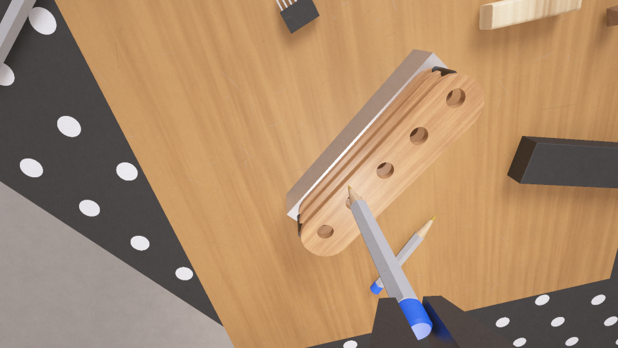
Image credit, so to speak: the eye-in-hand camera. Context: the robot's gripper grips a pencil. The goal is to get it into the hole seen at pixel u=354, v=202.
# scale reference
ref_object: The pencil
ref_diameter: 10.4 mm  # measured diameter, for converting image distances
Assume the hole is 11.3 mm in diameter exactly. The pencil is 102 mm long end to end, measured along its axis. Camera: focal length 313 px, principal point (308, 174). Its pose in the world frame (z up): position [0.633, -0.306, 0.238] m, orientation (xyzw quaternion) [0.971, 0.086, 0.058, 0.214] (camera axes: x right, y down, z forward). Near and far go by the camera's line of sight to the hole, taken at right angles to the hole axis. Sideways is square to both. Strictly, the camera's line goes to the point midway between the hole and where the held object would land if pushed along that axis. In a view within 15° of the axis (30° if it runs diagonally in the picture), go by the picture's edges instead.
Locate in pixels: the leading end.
(348, 186)
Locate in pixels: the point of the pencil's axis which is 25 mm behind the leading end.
(358, 207)
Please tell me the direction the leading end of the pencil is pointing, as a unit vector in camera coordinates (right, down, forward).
[-0.12, -0.44, 0.89]
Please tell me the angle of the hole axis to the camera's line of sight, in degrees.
32.9
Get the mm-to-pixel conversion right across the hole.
1.6
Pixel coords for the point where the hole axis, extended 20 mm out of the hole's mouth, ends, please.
(361, 219)
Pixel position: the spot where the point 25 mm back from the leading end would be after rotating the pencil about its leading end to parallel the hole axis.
(357, 207)
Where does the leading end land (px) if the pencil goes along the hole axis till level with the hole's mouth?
(348, 184)
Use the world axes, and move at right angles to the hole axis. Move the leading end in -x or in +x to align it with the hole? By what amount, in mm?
7 mm +x
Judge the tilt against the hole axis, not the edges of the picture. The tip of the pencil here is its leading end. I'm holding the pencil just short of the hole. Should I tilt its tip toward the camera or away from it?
Away from the camera.
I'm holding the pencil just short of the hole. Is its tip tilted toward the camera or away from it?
Toward the camera.
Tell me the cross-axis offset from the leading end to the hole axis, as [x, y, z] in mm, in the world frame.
[7.1, -11.9, 0.0]
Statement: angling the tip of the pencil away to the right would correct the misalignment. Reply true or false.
true
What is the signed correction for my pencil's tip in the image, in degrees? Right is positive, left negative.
1.7°
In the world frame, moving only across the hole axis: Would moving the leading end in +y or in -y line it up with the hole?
-y
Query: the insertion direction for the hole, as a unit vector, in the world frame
[0.00, 0.00, -1.00]
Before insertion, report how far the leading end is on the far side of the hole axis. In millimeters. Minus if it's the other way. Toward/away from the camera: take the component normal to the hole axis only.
-14
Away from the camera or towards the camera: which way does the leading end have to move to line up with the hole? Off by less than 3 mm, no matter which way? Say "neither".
away
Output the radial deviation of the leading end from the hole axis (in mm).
14
